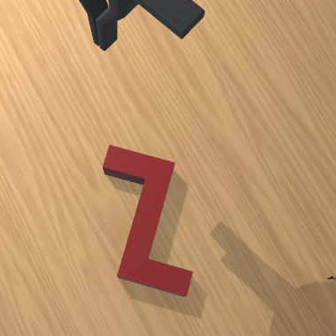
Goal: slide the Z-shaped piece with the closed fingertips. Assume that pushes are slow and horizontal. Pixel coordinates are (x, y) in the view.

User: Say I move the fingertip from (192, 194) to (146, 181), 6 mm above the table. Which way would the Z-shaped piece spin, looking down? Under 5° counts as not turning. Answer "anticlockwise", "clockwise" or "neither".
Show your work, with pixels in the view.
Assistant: In the view, it goes mostly left.
The center of mass is at (146, 220).
The push's line passes above the center of mass.
Pushing left, above the center of mass, turns it counterclockwise.
Answer: anticlockwise
